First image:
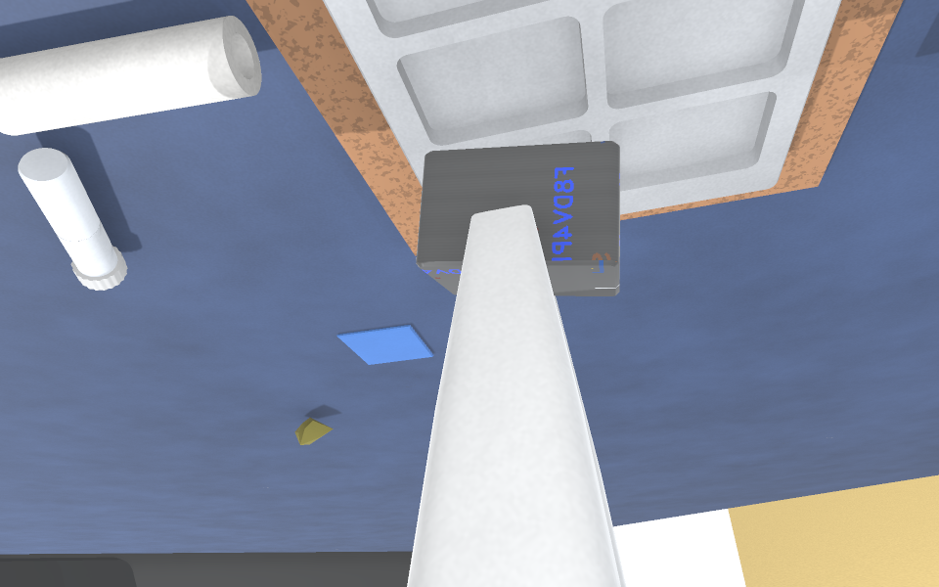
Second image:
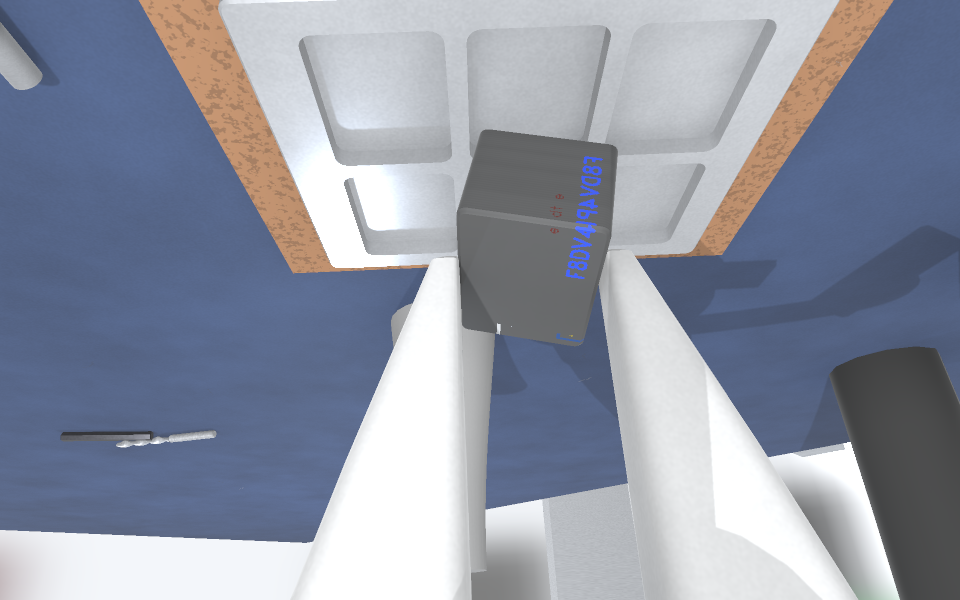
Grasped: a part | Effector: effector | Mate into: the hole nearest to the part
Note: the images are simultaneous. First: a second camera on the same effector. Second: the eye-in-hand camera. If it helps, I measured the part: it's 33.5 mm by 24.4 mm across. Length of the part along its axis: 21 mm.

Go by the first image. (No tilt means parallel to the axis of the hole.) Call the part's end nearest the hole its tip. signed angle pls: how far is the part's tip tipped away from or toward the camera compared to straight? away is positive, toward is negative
-14°
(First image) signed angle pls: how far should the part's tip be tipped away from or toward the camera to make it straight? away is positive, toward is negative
+14°
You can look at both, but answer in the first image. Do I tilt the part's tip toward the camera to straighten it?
No.
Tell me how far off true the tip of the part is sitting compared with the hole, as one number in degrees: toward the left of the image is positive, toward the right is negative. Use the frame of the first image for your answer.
-8°
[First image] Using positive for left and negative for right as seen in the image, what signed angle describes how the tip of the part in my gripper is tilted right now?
-8°
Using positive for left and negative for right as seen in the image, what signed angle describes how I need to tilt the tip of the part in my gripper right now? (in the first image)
8°
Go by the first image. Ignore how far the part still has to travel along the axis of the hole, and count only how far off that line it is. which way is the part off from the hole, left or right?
right
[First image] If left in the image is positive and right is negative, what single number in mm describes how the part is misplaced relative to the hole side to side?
-4 mm
